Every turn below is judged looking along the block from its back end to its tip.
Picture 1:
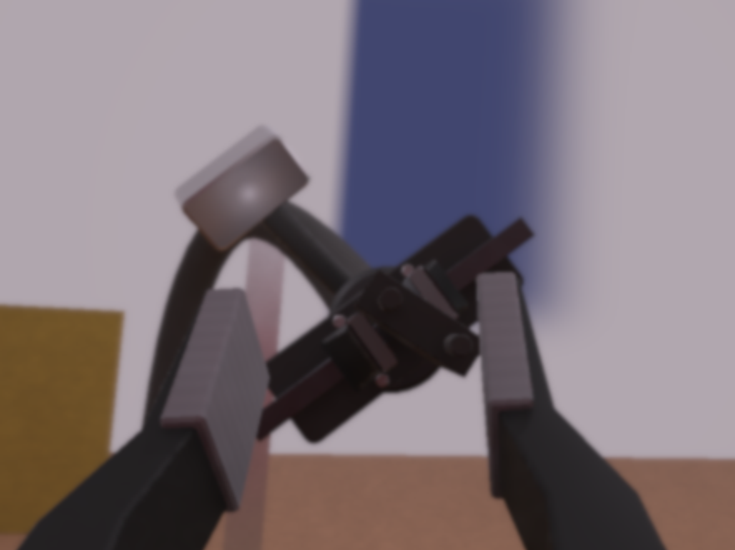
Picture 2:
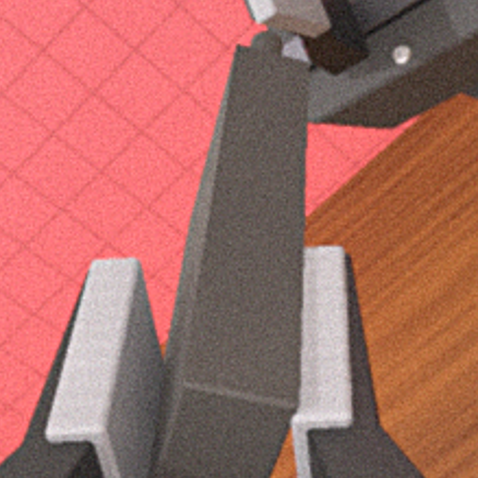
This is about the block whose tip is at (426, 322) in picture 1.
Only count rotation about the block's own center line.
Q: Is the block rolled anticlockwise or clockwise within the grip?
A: Clockwise
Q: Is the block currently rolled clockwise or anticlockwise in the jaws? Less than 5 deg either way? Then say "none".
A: Clockwise
